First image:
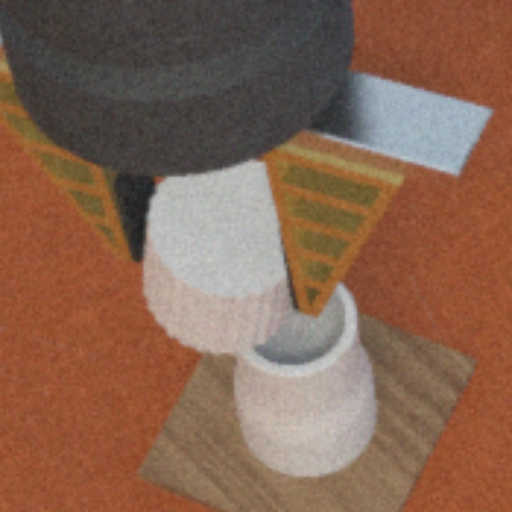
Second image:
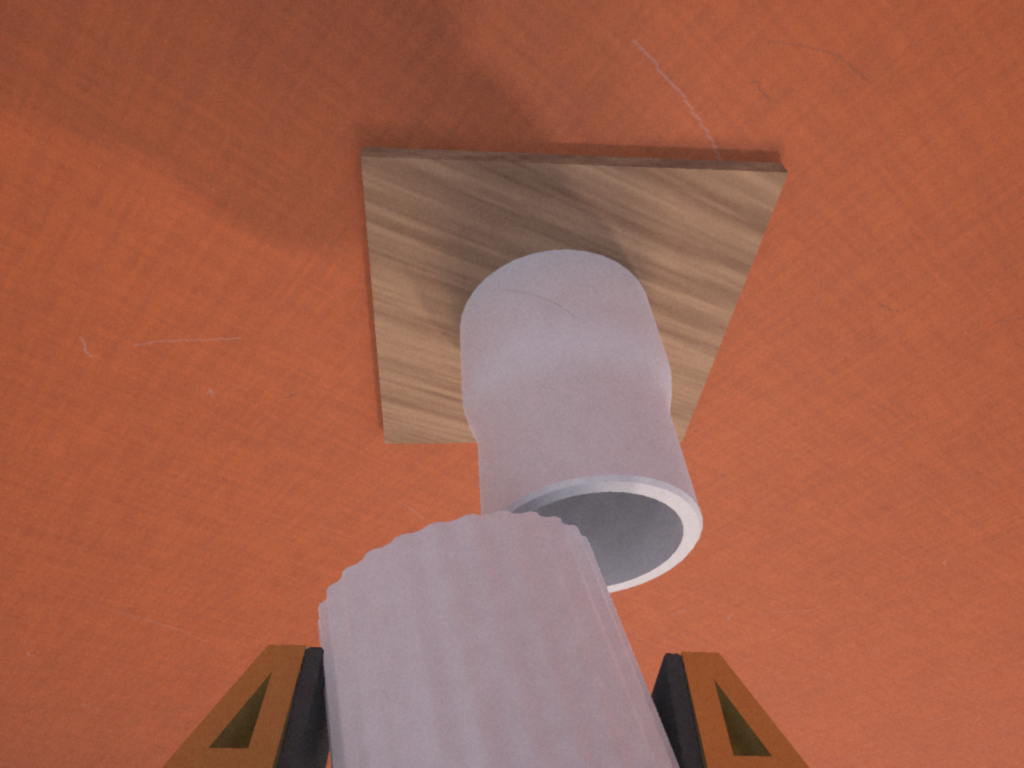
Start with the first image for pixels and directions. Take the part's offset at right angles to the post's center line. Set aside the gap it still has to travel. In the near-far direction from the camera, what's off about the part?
It's too far from the camera.

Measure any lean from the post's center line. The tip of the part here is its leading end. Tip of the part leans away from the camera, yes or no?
Yes

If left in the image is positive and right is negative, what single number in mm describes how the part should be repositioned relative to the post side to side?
-16.0 mm

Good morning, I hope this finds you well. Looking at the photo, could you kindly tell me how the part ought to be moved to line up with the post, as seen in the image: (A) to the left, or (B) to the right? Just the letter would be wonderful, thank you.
B

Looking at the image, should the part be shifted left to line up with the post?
No

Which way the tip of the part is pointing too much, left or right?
It points too much to the left.

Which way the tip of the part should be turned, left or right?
It should be turned to the right.
